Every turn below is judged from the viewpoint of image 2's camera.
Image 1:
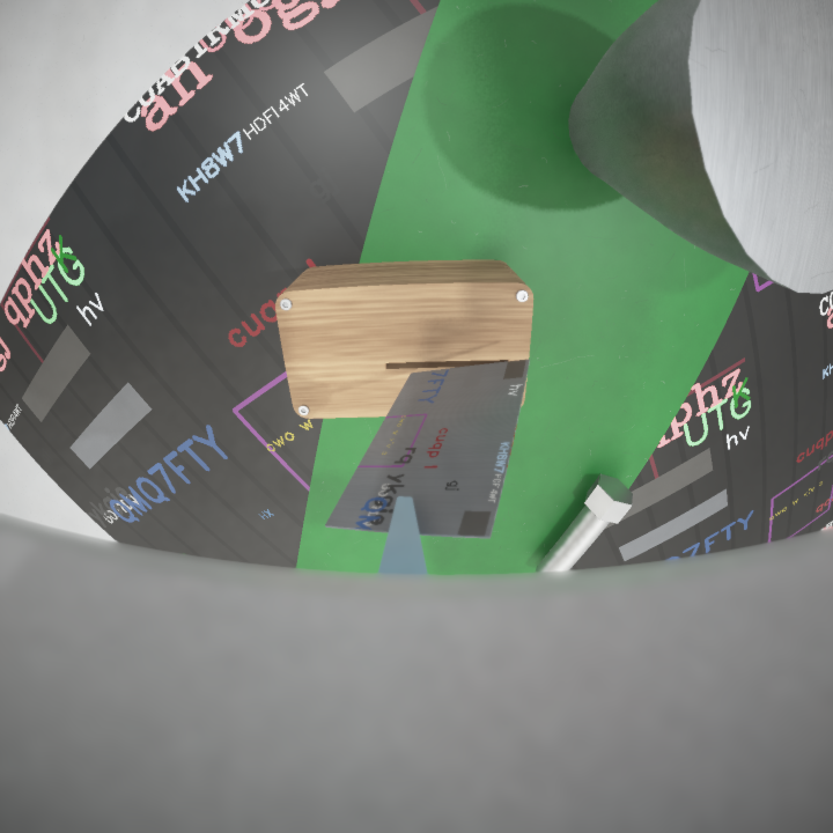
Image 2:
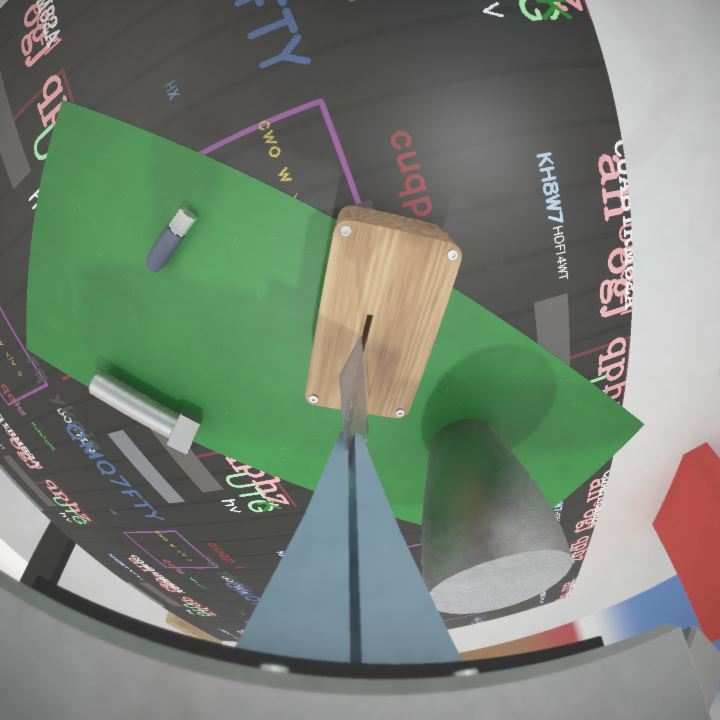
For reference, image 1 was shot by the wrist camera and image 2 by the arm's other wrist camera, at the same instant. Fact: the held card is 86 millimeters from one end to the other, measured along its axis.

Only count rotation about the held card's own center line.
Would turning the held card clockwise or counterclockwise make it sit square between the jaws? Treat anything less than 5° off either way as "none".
Clockwise
